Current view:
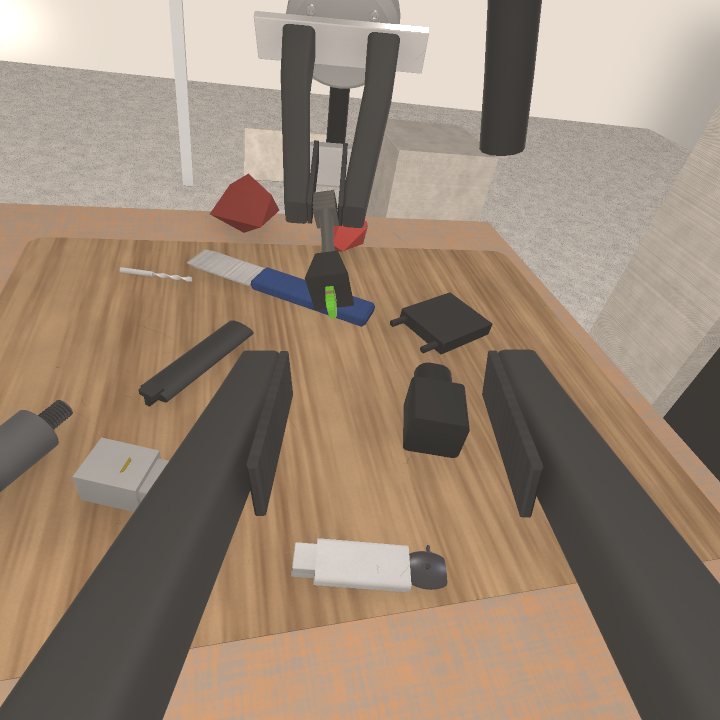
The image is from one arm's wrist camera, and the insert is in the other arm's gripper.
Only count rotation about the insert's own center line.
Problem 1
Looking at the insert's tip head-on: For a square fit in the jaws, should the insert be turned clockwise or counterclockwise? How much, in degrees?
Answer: clockwise, 10 degrees
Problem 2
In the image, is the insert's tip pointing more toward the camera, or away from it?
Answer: toward
